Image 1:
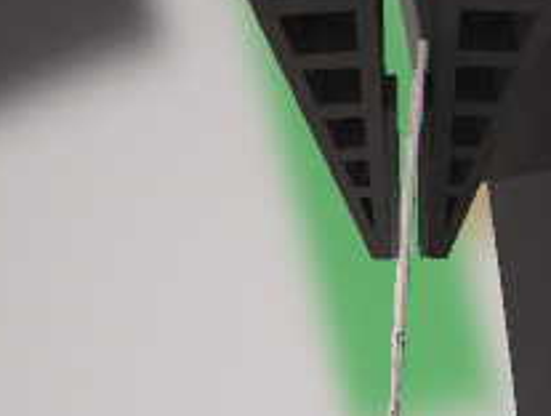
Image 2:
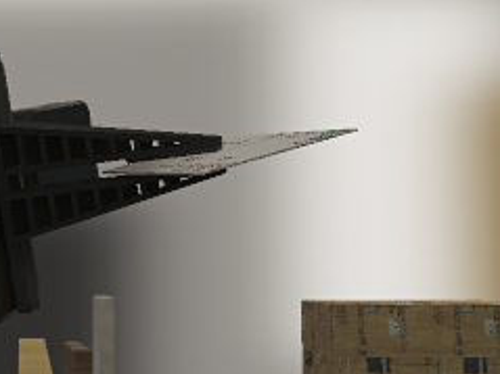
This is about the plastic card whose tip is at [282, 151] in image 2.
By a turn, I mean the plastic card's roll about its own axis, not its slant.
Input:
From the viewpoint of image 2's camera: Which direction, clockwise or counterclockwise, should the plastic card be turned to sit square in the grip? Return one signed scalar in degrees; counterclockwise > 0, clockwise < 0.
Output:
-5.0
